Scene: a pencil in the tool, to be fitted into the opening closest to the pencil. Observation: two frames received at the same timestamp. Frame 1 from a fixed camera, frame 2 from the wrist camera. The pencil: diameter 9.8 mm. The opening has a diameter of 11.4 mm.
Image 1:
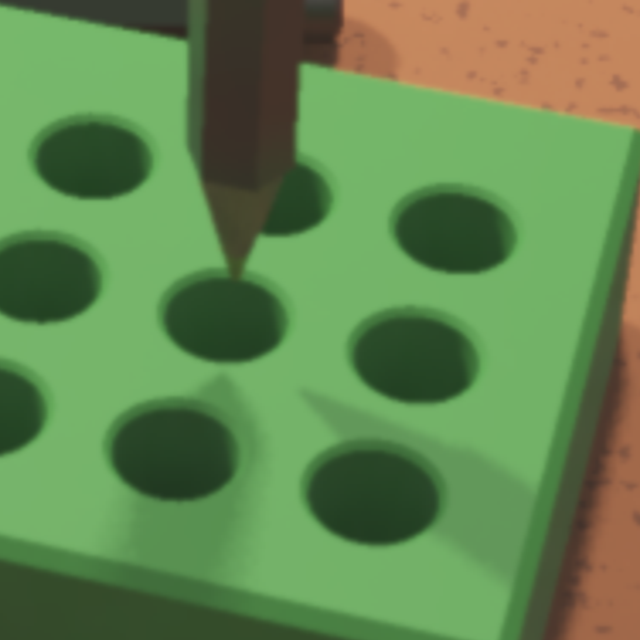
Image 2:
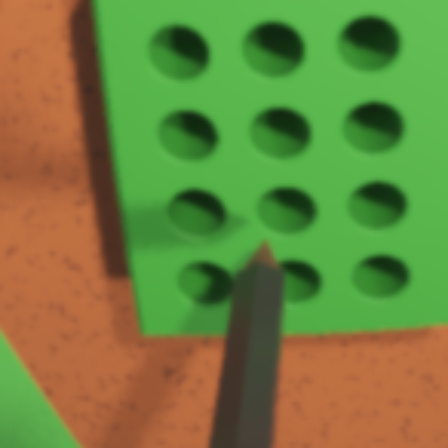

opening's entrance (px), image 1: (226, 314)
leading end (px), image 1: (235, 276)
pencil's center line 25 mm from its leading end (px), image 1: (244, 59)
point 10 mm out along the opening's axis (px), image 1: (230, 233)
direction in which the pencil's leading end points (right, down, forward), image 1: [0.01, 0.78, 0.62]
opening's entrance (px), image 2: (286, 212)
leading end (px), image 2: (265, 241)
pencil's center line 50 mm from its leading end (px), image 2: (246, 411)
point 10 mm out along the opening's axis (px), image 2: (284, 238)
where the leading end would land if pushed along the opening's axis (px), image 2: (267, 219)
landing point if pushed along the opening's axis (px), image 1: (232, 345)
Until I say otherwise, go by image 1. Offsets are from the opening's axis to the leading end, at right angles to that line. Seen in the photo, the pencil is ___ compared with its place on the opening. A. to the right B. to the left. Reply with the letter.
A
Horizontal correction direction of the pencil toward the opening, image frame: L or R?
L
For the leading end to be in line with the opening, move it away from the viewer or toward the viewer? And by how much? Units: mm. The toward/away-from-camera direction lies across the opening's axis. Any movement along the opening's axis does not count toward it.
away, 3.9 mm
